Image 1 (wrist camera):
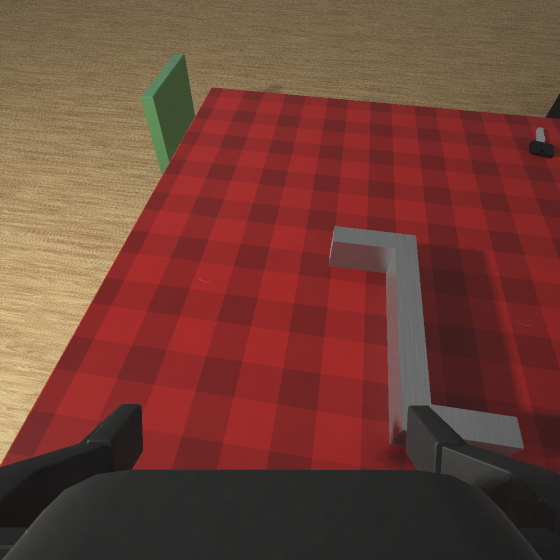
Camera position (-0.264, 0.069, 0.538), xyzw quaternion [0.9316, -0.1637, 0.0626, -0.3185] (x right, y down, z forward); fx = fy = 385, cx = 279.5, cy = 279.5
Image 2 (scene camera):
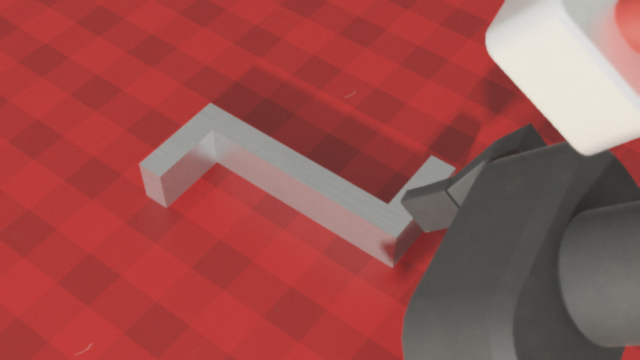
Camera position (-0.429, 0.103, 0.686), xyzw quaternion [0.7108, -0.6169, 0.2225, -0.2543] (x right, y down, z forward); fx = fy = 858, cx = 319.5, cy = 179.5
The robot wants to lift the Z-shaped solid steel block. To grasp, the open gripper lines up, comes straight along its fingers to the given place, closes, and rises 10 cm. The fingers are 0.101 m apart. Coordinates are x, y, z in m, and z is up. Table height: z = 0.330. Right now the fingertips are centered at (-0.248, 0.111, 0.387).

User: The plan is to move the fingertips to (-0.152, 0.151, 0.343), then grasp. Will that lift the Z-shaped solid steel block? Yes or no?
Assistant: Yes
